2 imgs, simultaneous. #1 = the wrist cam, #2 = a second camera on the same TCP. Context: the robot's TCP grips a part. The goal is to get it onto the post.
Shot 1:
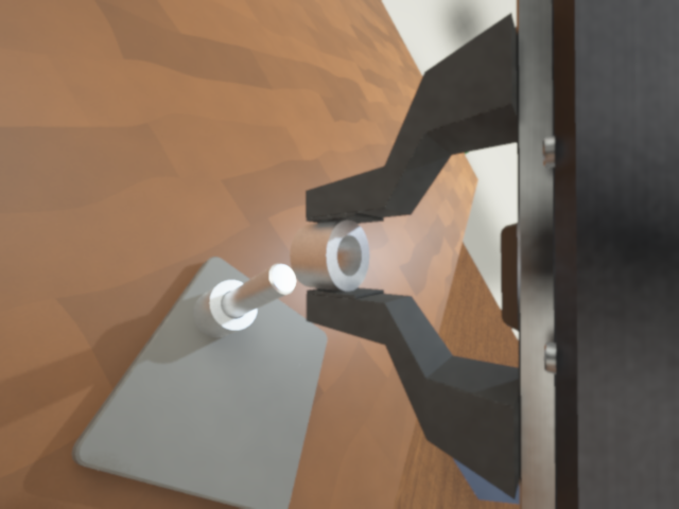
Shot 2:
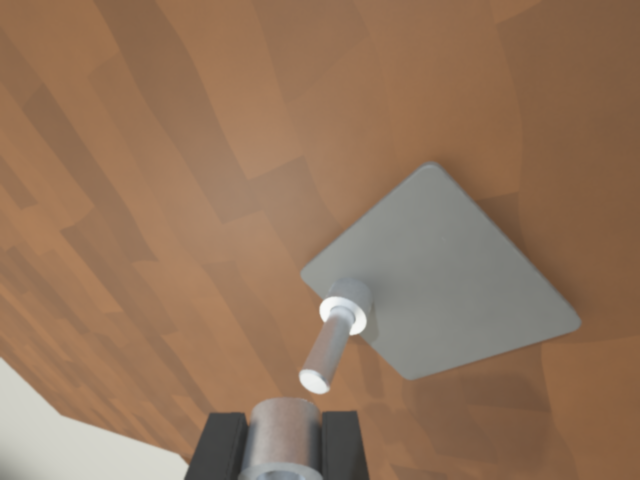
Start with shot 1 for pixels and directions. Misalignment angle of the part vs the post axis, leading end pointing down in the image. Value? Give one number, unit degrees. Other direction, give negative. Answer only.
-20
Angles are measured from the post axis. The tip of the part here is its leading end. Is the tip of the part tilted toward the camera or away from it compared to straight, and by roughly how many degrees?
Away from the camera, 8°
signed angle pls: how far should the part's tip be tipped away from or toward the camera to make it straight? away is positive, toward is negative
-8°
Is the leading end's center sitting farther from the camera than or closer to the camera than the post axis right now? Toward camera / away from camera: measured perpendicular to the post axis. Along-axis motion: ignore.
Farther
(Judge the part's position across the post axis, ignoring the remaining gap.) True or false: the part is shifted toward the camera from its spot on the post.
False
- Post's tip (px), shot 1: (284, 277)
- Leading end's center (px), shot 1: (313, 255)
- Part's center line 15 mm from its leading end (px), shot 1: (349, 255)
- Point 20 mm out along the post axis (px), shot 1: (323, 256)
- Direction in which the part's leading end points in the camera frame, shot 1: [-0.77, 0.01, 0.63]
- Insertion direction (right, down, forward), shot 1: [-0.73, 0.38, 0.57]
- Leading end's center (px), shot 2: (286, 416)
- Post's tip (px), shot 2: (313, 383)
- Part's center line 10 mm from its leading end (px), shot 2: (283, 456)
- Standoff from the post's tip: 13.9 mm
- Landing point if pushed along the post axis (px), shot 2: (305, 376)
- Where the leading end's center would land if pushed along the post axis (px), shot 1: (287, 270)
